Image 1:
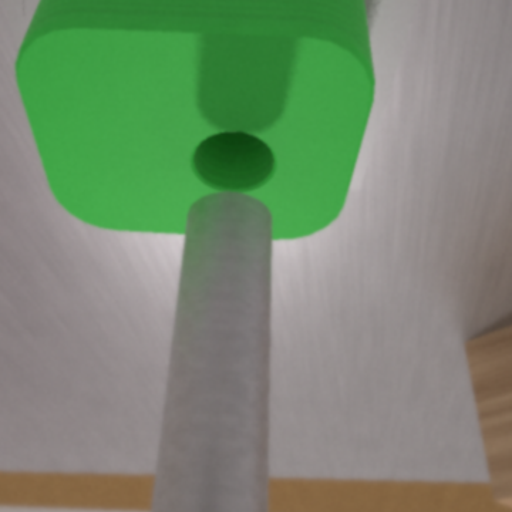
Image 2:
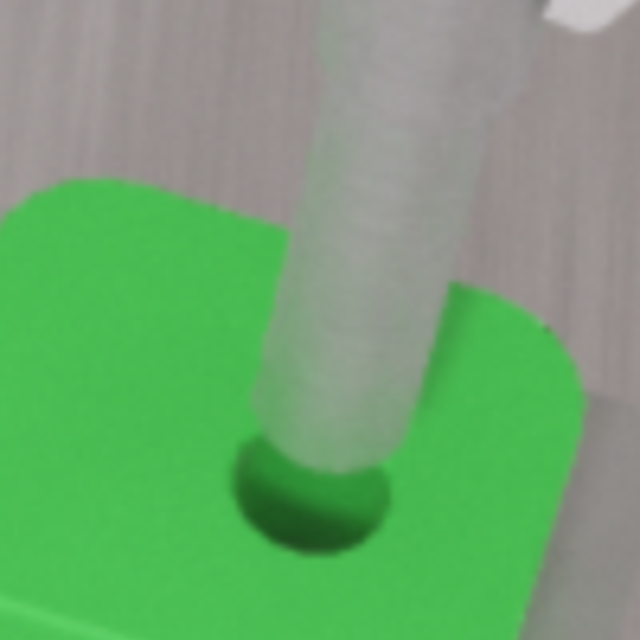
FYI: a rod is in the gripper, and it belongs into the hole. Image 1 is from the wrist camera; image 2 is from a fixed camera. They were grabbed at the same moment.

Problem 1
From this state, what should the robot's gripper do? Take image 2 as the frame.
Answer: It's lined up and straight, so push it straight in.
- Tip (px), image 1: (229, 220)
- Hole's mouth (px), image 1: (233, 163)
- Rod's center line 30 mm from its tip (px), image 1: (214, 433)
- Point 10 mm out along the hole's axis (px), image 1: (229, 215)
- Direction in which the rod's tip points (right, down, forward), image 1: [0.08, -0.81, 0.58]
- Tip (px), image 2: (332, 405)
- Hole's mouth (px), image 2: (312, 483)
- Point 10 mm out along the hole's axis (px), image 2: (330, 412)
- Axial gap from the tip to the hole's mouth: 11 mm
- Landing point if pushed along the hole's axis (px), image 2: (313, 483)
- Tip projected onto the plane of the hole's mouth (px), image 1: (233, 163)
